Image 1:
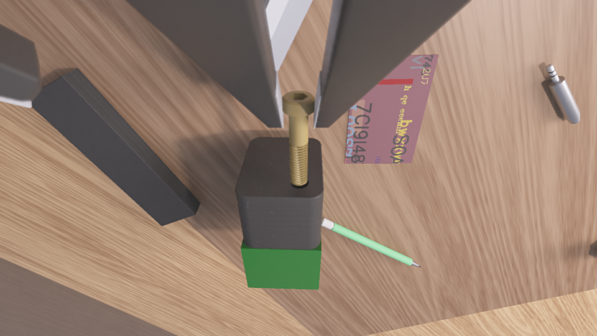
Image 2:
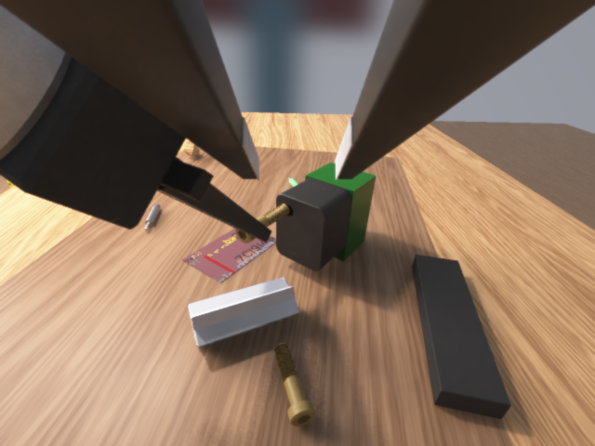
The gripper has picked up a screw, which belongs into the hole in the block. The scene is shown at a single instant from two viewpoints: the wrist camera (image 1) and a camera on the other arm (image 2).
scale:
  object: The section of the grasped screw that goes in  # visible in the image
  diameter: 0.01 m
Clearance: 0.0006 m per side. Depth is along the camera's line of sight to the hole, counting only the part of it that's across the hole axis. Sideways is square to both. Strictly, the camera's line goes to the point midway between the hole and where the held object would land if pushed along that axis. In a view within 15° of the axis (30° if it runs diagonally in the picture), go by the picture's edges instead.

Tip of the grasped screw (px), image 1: (298, 180)
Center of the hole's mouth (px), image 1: (299, 182)
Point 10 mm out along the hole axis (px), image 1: (299, 168)
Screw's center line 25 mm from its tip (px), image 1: (298, 142)
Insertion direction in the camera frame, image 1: [0.00, 0.80, 0.60]
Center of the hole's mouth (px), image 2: (288, 210)
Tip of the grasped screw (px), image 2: (285, 209)
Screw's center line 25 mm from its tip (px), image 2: (265, 220)
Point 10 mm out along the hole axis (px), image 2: (280, 215)
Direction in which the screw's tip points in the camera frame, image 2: [0.60, -0.40, 0.69]
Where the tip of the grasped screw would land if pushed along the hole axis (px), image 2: (288, 206)
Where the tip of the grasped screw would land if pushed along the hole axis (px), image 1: (298, 186)

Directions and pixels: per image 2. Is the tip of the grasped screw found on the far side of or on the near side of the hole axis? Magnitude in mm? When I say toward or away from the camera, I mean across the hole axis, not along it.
3 mm to the near side

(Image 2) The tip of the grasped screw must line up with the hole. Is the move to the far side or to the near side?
Far side
